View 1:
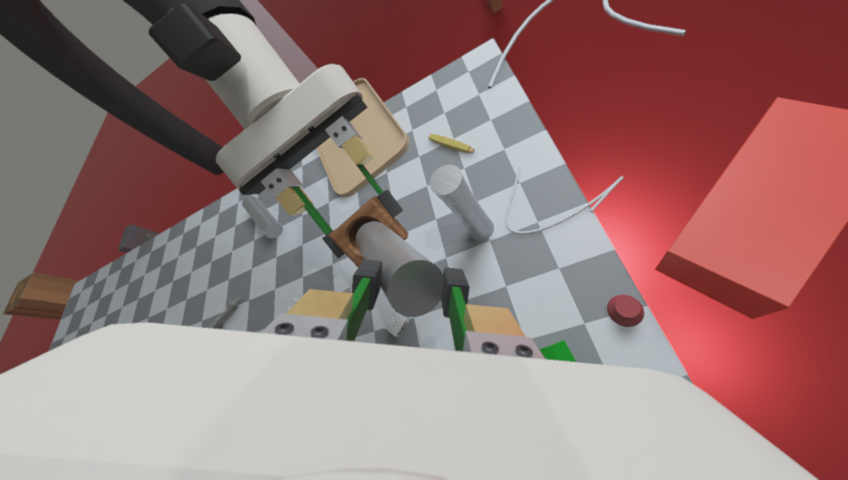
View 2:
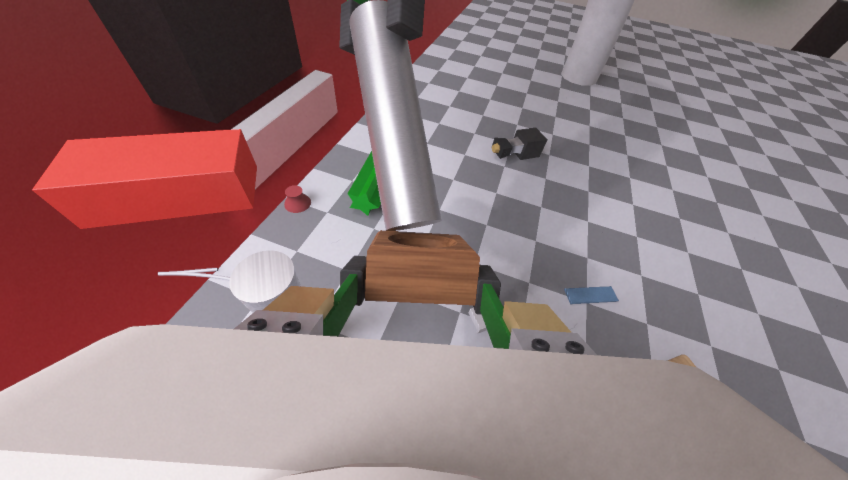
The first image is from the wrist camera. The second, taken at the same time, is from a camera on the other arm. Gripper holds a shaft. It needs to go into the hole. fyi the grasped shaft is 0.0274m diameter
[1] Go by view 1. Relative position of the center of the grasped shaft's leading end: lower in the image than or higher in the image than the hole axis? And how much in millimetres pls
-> lower, 0.9 mm

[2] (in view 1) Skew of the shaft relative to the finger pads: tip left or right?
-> left

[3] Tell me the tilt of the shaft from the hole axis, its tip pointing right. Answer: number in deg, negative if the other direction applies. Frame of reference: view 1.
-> -19

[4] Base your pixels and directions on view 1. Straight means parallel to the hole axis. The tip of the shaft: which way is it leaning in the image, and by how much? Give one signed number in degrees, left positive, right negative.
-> 19°

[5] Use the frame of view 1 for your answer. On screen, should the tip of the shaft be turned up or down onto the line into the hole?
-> down
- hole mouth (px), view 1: (366, 236)
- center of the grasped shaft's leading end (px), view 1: (373, 239)
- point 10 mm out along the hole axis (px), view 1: (364, 239)
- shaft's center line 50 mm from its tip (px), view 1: (388, 256)
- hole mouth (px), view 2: (422, 239)
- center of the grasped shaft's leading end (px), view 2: (413, 225)
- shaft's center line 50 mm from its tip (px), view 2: (395, 126)
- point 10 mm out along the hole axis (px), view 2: (424, 218)
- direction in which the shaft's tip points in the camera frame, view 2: [0.18, 0.98, -0.07]
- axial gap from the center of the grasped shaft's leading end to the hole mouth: 5.7 mm
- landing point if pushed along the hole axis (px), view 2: (413, 237)
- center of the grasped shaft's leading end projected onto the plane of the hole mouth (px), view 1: (374, 237)

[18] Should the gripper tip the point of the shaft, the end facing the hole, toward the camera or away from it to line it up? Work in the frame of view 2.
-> Away from it

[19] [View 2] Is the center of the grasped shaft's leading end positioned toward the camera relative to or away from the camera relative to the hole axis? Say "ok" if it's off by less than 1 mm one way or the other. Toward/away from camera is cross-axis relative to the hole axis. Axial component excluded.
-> away

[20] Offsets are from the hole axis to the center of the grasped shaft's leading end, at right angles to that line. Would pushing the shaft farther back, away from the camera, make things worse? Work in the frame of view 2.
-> Yes

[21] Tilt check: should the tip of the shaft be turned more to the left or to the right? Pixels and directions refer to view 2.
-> left

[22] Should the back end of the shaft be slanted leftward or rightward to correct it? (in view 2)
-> It should be slanted rightward.
